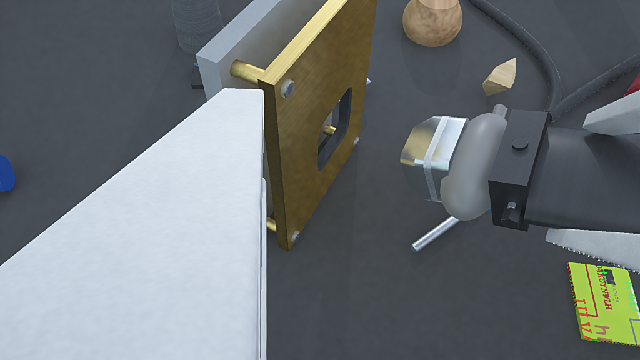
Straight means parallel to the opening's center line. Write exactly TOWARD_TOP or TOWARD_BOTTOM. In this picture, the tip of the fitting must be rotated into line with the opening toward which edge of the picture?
TOWARD_TOP

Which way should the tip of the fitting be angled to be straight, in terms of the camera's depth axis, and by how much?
Toward the camera, 15.3°

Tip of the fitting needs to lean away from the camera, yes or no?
No

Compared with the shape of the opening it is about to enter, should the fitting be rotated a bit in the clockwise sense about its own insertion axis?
Yes

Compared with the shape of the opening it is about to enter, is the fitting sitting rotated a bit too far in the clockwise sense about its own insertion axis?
No

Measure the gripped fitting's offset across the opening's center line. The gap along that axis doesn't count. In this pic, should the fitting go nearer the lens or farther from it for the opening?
Nearer

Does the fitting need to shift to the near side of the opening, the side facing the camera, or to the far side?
near

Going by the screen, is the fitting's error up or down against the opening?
The error is up on the screen.

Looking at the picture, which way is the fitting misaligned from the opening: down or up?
Up

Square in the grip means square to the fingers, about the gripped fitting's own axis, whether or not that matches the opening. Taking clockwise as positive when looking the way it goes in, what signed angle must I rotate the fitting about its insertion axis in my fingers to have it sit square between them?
-24.1°

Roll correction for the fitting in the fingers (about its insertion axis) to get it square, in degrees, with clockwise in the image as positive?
-24.1°

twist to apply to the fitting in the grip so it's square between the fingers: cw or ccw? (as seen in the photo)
ccw
